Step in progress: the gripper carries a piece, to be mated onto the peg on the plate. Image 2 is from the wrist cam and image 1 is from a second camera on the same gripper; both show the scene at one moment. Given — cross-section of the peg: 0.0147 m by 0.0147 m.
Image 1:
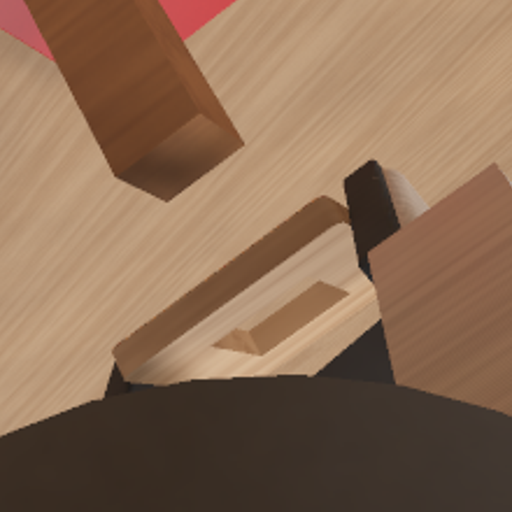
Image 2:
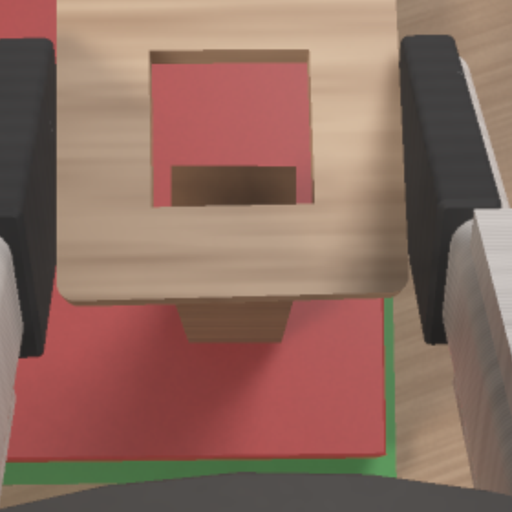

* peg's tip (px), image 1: (182, 160)
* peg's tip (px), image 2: (233, 226)
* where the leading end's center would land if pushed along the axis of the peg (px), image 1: (198, 168)
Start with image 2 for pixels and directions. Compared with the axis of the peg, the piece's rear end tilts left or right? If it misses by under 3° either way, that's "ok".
ok
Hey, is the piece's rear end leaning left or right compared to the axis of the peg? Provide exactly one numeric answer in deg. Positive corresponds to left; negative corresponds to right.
0
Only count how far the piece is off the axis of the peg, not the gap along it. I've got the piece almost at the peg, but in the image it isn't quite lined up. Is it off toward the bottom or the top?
top
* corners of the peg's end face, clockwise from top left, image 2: (171, 165), (296, 166), (296, 288), (169, 288)
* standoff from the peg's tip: 21.8 mm
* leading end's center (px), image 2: (231, 138)
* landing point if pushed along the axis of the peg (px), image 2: (232, 187)
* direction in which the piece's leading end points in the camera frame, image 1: [-0.47, -0.77, 0.43]
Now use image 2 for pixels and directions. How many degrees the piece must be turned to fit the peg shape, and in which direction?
2° clockwise
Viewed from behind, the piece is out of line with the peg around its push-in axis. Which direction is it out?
Counterclockwise
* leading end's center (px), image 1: (268, 292)
